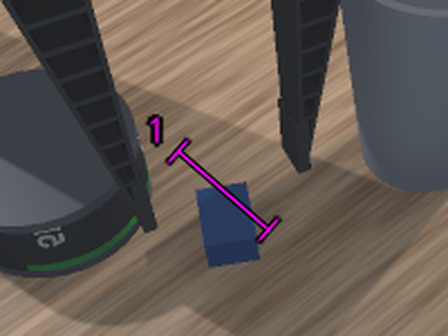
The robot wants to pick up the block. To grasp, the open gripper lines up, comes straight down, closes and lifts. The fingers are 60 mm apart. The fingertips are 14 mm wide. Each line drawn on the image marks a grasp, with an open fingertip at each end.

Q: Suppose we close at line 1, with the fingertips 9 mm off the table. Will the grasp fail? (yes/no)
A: yes
